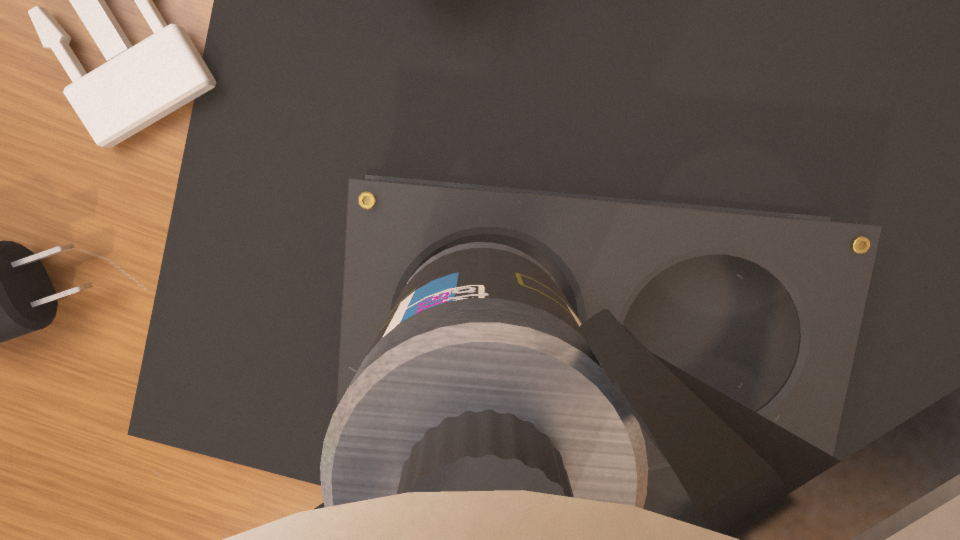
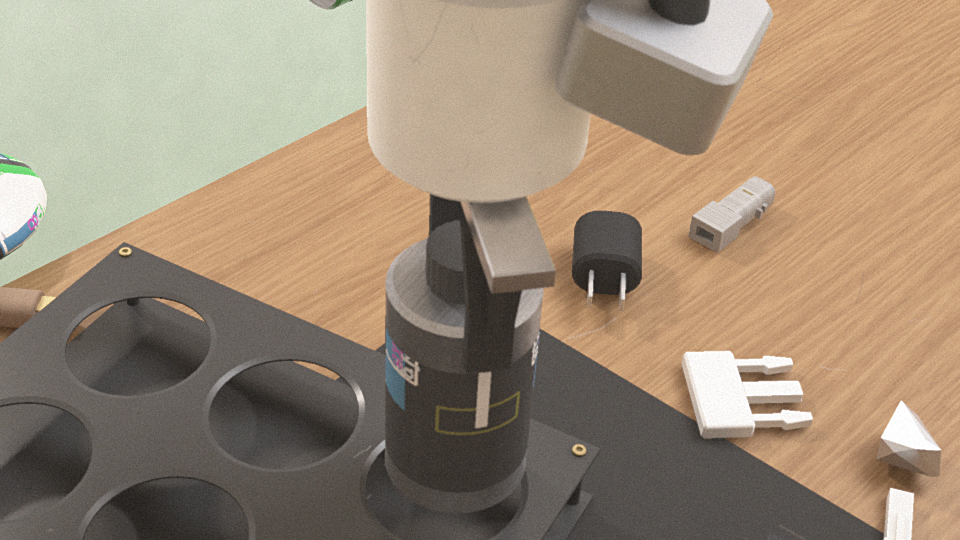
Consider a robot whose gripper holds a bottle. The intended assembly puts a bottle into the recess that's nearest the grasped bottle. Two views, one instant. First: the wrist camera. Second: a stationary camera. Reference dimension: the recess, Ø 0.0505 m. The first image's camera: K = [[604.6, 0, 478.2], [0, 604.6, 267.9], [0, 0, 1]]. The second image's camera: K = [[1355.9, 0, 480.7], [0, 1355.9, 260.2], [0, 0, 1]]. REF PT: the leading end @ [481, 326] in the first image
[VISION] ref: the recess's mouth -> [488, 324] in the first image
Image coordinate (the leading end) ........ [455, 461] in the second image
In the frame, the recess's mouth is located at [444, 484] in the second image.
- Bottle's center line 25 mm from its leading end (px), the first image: [482, 357]
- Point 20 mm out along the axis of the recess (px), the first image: [489, 347]
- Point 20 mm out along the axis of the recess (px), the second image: [446, 442]
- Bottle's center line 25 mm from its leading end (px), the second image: [458, 407]
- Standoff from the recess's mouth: 10.4 mm
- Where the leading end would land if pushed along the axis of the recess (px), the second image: [454, 483]
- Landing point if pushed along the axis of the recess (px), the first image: [481, 315]
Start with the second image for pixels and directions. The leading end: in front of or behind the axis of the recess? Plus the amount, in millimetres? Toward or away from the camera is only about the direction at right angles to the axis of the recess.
0.7 mm behind
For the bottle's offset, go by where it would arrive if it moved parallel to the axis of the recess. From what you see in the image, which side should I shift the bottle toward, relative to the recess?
The left
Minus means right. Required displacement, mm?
3.1 mm
